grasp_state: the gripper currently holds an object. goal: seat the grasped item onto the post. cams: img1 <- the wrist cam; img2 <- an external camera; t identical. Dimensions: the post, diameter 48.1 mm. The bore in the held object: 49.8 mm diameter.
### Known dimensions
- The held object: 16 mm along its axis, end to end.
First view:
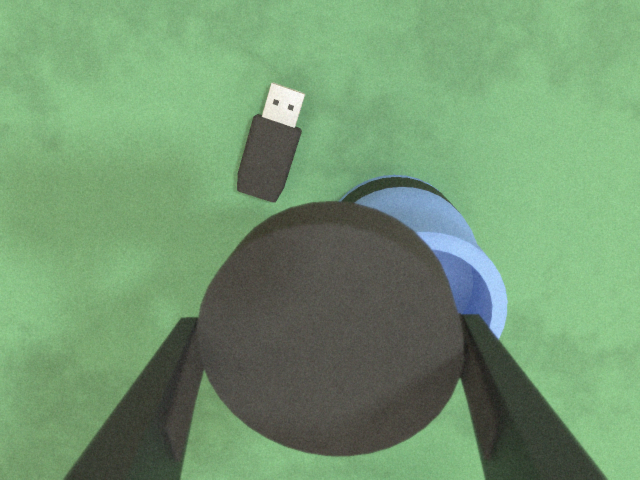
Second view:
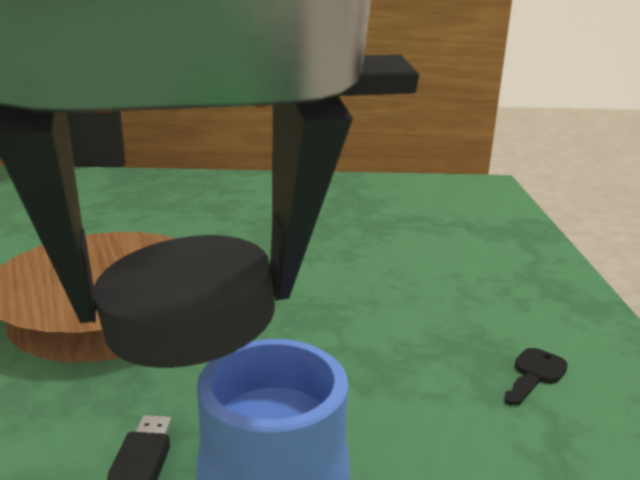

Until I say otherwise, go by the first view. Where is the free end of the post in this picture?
(419, 316)

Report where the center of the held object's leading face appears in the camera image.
(333, 312)

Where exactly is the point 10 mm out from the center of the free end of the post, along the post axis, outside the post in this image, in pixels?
(426, 335)

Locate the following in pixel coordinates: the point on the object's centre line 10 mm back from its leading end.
(329, 336)

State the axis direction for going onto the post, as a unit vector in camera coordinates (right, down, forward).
[0.01, -0.34, 0.94]

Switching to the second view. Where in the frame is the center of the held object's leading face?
(191, 316)

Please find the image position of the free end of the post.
(272, 378)

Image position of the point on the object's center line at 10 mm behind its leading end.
(185, 289)

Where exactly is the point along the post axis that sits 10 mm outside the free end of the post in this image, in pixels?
(272, 352)

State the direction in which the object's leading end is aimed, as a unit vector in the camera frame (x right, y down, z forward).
[0.08, 0.90, 0.44]

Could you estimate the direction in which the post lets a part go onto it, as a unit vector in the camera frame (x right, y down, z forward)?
[-0.02, 0.91, 0.41]

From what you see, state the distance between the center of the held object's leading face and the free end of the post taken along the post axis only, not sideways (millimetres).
19.4

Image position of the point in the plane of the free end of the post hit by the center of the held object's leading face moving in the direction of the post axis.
(194, 367)

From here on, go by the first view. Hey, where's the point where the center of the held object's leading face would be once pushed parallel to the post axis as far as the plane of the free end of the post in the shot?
(332, 277)

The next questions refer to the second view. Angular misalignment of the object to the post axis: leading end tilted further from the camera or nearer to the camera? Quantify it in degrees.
1.1 degrees further

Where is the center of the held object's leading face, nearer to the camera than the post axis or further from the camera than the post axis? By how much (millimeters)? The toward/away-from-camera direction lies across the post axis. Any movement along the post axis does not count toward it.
8.6 mm further

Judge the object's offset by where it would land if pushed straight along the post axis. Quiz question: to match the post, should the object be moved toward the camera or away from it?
Toward it
